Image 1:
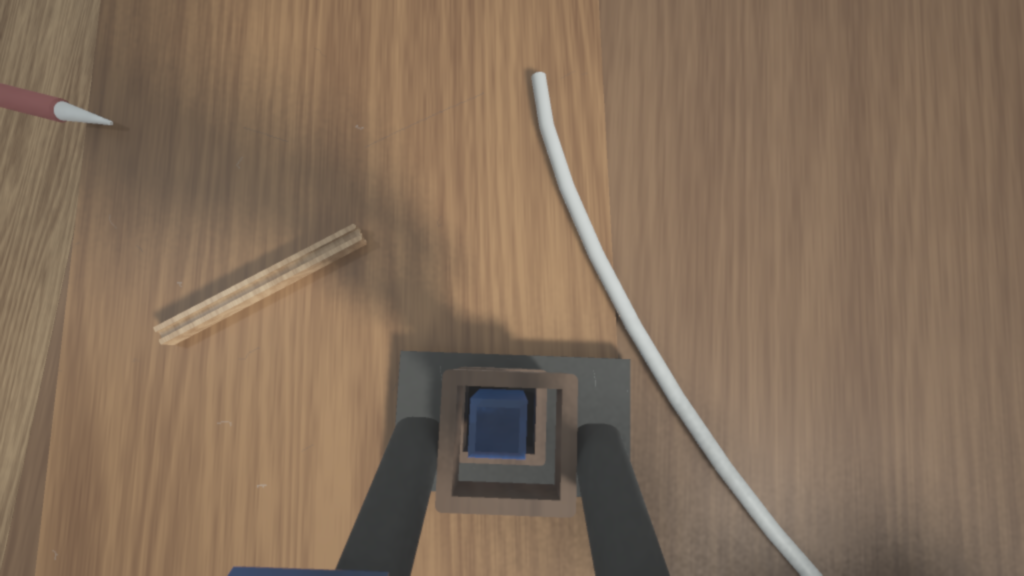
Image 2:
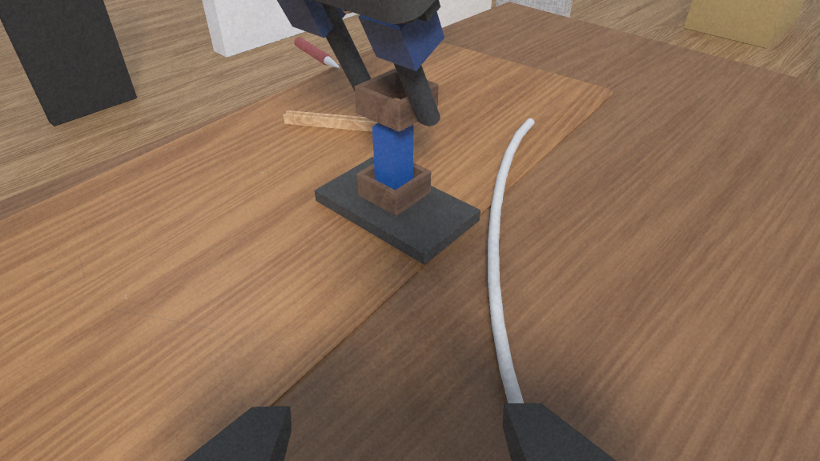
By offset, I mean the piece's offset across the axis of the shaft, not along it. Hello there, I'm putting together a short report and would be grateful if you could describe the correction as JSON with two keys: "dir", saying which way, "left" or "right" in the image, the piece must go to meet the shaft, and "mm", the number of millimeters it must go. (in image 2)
{"dir": "left", "mm": 2}

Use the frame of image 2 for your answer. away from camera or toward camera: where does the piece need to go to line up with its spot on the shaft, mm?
away from camera, 2 mm

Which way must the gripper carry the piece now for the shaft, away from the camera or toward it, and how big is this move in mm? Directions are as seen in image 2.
Away from the camera, 2 mm.

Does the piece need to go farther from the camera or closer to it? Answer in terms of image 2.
Farther from the camera, by 2 mm.
